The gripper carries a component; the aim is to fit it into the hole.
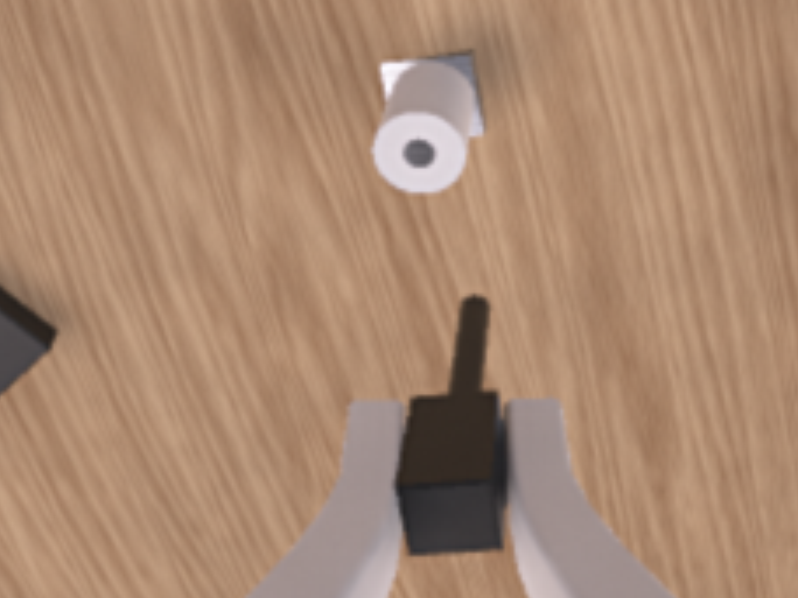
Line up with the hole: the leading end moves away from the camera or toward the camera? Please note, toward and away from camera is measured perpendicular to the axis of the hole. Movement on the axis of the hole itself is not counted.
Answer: away
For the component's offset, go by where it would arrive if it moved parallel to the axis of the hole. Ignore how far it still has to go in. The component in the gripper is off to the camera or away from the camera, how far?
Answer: To the camera, 7.6 mm.
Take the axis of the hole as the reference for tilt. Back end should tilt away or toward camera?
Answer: away
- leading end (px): (475, 307)
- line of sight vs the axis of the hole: 29°
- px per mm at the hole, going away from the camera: 4.8
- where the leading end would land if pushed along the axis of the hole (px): (499, 130)
